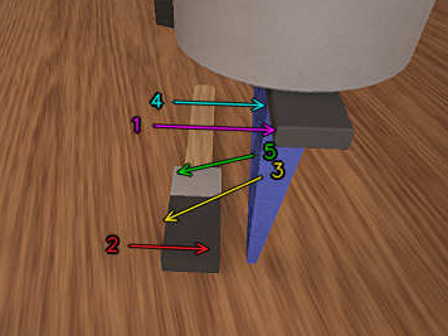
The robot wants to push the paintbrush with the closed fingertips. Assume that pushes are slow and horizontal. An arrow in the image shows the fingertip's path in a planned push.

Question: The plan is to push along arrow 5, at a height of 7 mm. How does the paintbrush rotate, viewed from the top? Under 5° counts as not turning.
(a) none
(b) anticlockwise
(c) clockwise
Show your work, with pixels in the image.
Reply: The push goes from [253, 155] to [179, 172].
In the image, it goes mostly left.
The center of mass is at [198, 167].
The push's line passes through the center of mass.
Pushing left, through the center of mass, slides it with almost no turn.
Answer: a
